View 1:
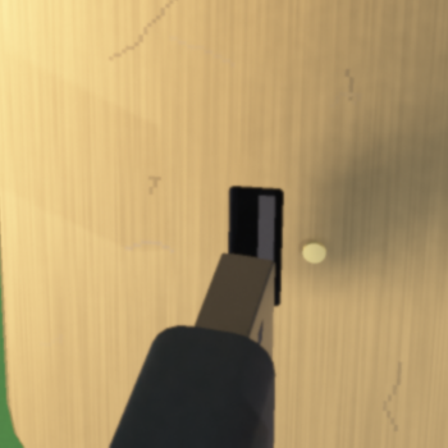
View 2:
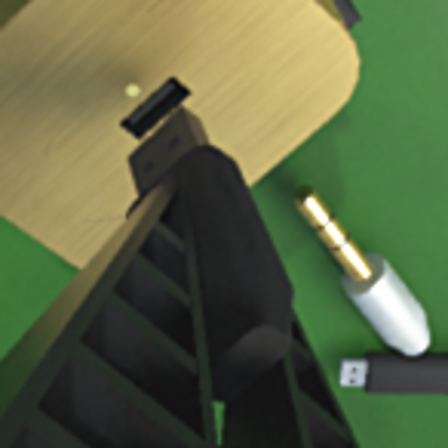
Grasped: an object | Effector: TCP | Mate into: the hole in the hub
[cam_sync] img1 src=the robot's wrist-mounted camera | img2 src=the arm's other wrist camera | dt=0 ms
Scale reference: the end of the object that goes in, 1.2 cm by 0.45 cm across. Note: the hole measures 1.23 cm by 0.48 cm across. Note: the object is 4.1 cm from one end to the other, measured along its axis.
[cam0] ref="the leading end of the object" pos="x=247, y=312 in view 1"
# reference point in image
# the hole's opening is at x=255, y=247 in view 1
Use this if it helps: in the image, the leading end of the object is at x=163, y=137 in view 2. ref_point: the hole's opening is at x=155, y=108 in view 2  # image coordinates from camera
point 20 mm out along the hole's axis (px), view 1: x=237, y=390
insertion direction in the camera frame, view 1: [0.12, -0.39, 0.91]
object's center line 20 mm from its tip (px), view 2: x=196, y=231
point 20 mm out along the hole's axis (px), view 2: x=165, y=188
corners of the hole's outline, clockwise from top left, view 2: x=118, y=124, x=172, y=75, x=193, y=92, x=139, y=141
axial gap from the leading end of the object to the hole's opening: 8.7 mm
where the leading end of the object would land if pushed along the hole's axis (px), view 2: x=159, y=105
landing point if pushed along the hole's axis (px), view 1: x=254, y=254
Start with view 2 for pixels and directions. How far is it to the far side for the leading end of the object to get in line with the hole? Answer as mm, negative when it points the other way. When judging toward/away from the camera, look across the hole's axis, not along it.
+0.5
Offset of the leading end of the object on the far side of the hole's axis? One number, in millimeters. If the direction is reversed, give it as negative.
-0.5
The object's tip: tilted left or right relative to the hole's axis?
left
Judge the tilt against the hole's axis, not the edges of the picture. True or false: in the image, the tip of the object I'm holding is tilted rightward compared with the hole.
False
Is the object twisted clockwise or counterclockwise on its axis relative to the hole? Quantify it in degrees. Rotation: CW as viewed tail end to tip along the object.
0°
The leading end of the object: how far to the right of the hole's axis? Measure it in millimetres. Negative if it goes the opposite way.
+0.6
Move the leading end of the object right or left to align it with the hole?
left
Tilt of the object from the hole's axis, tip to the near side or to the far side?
near side
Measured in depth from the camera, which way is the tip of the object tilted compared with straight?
Toward the camera
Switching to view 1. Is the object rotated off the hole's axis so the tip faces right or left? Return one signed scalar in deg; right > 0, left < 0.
+8
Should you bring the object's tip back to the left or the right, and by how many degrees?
The left, 8°
